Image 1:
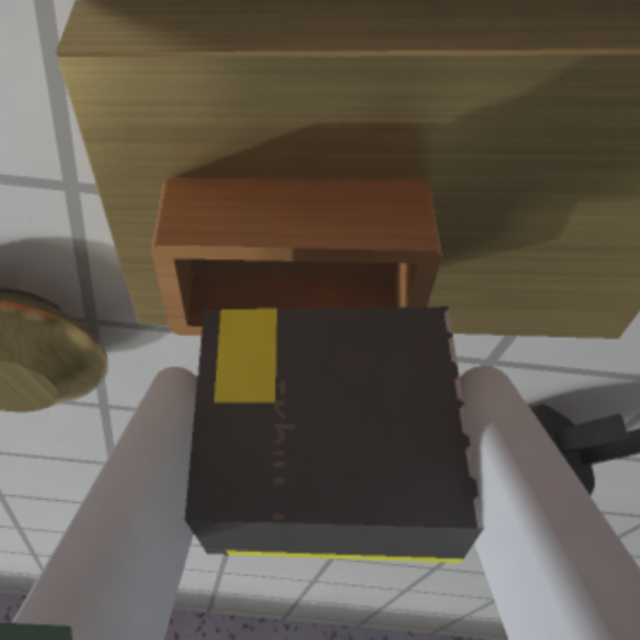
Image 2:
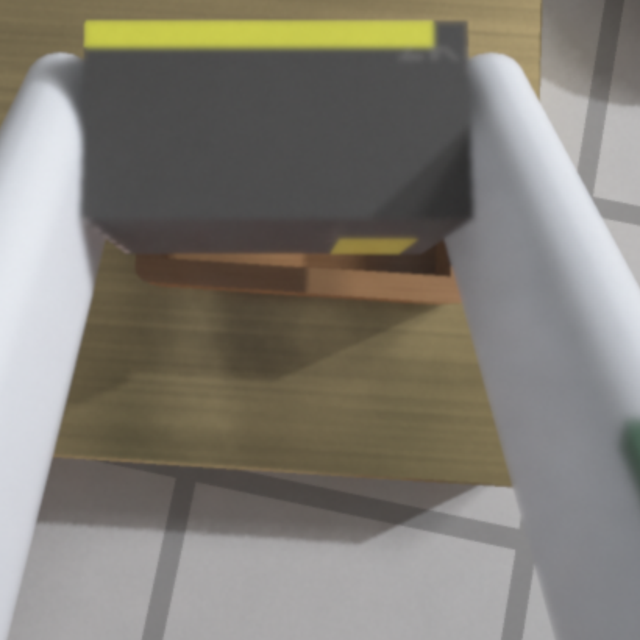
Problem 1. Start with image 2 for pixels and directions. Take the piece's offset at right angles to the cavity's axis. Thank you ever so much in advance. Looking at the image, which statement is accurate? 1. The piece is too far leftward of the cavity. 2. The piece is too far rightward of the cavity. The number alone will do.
1
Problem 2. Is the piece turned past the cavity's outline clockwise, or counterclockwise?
counterclockwise
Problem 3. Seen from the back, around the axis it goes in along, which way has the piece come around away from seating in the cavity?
Counterclockwise
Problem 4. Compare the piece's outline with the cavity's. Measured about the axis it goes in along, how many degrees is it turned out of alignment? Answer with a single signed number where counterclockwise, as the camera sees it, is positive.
+3.8 degrees
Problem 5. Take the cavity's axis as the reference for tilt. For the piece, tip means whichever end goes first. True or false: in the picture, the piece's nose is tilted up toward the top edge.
False
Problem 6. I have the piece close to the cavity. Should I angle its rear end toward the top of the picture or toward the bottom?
Bottom
